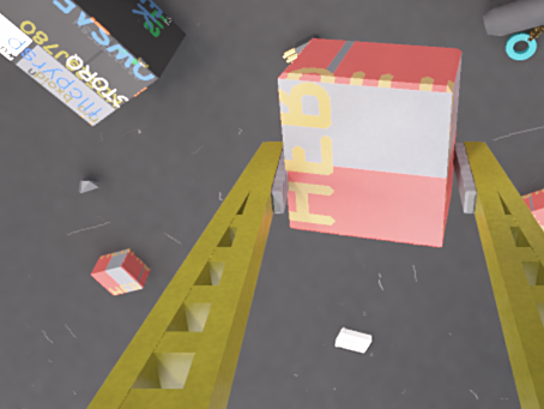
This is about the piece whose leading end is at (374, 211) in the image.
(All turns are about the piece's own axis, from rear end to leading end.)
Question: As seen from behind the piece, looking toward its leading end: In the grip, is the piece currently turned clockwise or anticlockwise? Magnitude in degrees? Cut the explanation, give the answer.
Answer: 12° clockwise
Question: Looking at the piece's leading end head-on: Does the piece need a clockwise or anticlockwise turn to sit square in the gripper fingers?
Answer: Clockwise
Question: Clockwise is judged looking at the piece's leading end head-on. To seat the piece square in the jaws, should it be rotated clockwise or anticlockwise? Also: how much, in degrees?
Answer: 12° clockwise
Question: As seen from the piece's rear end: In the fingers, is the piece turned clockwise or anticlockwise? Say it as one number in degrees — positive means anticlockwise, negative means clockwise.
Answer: -12
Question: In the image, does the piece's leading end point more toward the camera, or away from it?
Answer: Away
